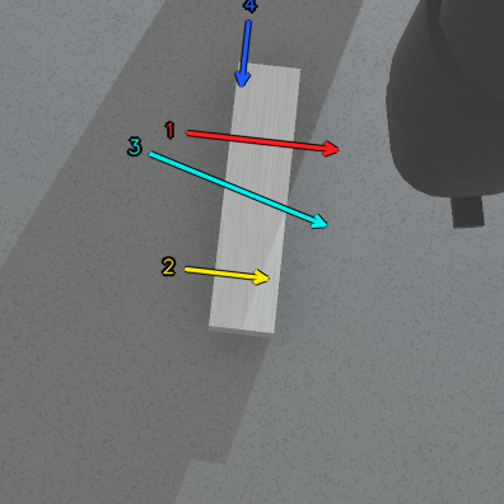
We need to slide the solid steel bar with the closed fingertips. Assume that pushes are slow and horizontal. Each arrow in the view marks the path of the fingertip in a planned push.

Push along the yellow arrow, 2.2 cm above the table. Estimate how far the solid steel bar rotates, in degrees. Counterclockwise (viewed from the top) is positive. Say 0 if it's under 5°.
21
